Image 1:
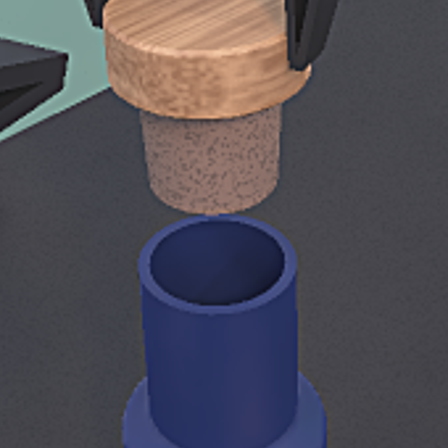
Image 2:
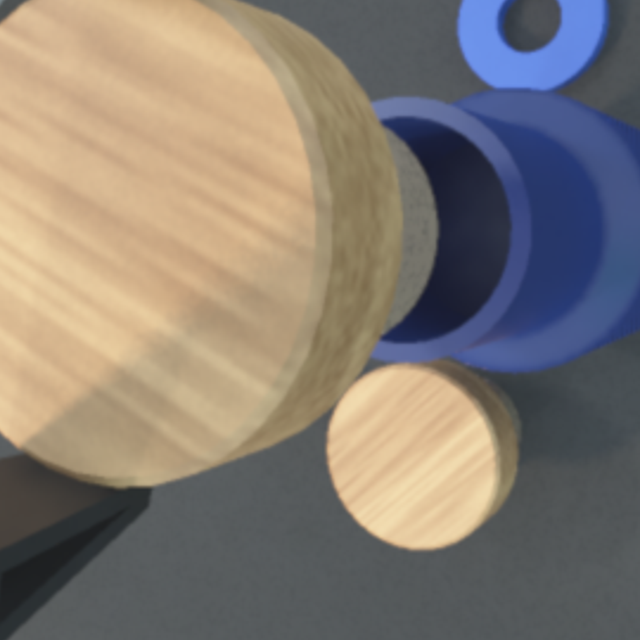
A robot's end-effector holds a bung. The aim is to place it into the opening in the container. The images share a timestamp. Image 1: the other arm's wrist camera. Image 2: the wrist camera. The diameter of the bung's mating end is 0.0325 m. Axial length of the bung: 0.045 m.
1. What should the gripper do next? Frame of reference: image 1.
It's lined up and straight, so slide it straight in.
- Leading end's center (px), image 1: (213, 176)
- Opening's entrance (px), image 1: (217, 260)
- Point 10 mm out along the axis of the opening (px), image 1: (215, 227)
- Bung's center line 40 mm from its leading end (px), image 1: (206, 23)
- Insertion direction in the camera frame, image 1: [0.05, 0.91, 0.42]
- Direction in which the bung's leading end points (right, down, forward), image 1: [0.05, 0.91, 0.42]
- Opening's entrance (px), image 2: (400, 230)
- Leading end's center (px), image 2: (323, 230)
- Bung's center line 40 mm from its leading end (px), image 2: (127, 230)
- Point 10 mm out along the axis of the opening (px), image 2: (371, 230)
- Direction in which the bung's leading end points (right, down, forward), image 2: [0.48, -0.03, 0.88]
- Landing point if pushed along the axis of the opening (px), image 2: (399, 230)
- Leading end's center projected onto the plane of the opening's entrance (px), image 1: (217, 260)
